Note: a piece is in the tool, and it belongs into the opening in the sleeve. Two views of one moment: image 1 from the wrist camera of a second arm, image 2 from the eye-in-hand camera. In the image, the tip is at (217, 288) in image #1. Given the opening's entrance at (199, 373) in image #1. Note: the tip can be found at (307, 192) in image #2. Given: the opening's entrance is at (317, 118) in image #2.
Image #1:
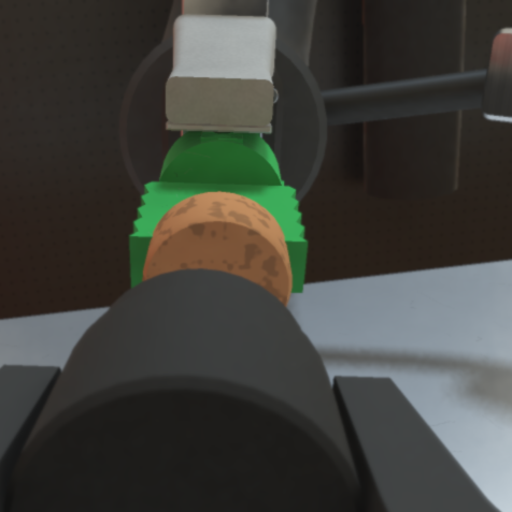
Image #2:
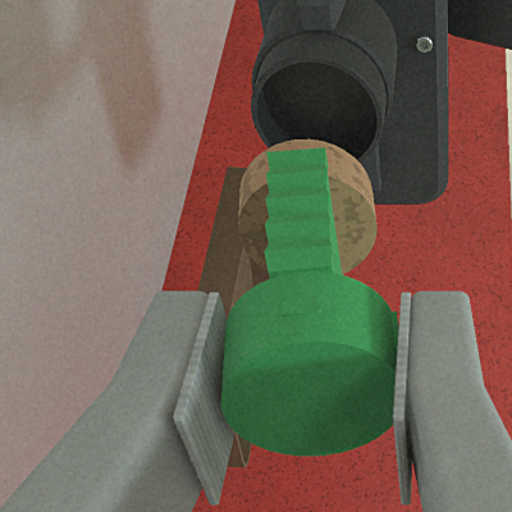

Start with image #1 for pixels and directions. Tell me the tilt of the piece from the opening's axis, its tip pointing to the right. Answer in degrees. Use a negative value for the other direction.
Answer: 1

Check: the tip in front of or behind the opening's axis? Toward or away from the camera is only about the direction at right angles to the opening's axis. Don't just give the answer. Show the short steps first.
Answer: Image #1: tip at (217, 288), opening at (199, 373)
Image #2: tip at (307, 192), opening at (317, 118)
Let g be the gap along the axis, d the offset away from image #1's camera, and s the offset to the right in image #1
s ≈ 1.7 mm
In image #1 it looks 14.9 mm out along the axis: 0.45 g - 0.9 d + 0.02 s = 14.9
In image #2 it looks 14.4 mm out along the axis: 0.54 g + 0.29 d - 0.79 s = 14.4
Solving: g = 30.0 mm, d = -1.5 mm
So: In front

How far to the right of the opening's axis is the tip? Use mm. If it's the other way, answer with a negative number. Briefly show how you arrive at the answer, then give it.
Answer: Tip at (217, 288), opening at (199, 373)
Gap along the axis ≈ 30.1 mm
Pushed straight in, it lands at (213, 363)
Its miss has a component of 12.9 px to the right
Scale that way ≈ 7.5 px/mm
Offset = 12.9 / 7.5 = 1.7 mm
So: 1.7

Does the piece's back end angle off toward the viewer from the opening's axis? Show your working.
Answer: Tip at (217, 288)
50 mm back along its center line: (220, 187)
If it were straight, that would be at (220, 217)
The difference has a component of 30.0 px toward the viewer
At about 4.23 px/mm, that's 30.0 / 4.23 = 7.1 mm
Its back end leans asin(7.1 / 50) = 8° that way, so its tip points away from the viewer
So: Yes
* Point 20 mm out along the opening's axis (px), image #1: (204, 318)
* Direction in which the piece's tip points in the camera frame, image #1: [-0.01, 0.52, -0.86]
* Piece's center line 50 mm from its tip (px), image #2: (314, 383)
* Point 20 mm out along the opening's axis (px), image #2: (306, 170)
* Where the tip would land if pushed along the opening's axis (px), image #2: (323, 111)
